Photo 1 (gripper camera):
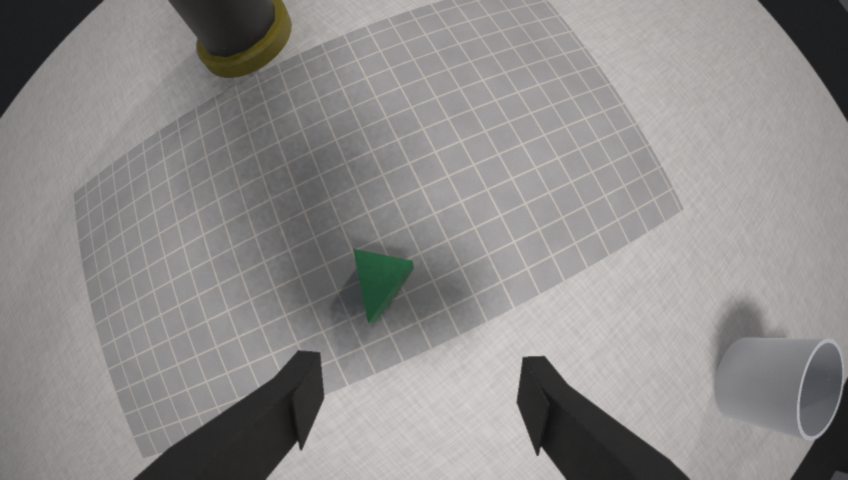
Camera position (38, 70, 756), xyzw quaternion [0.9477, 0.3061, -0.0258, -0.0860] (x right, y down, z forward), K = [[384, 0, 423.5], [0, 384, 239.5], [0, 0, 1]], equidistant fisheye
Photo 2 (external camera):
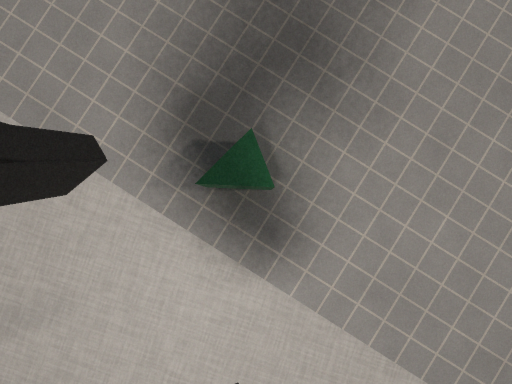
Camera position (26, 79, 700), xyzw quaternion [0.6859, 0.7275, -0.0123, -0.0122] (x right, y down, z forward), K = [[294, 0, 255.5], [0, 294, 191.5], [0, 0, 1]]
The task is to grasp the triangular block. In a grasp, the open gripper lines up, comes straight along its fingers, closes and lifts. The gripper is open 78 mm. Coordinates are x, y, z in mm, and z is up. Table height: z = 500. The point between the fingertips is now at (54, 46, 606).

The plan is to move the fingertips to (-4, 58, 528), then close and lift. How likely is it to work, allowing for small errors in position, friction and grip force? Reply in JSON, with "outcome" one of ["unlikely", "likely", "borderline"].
{"outcome": "likely"}

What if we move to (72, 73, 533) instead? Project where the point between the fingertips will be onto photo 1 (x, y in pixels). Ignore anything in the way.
(472, 338)

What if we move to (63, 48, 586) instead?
(439, 381)

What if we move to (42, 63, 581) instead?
(420, 326)

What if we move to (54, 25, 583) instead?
(393, 408)
